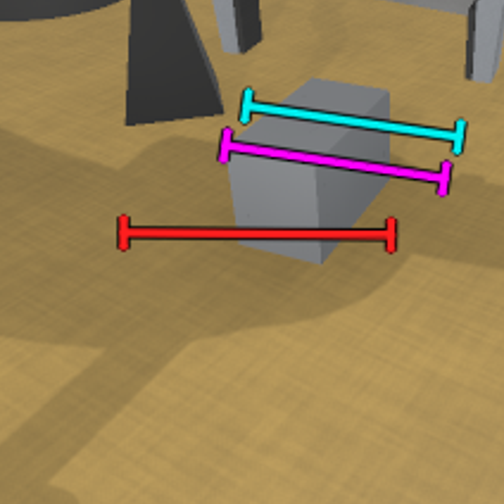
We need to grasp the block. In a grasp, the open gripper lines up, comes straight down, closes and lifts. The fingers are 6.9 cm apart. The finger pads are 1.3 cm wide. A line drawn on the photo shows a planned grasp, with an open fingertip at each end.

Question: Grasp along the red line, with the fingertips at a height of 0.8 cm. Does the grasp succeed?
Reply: No
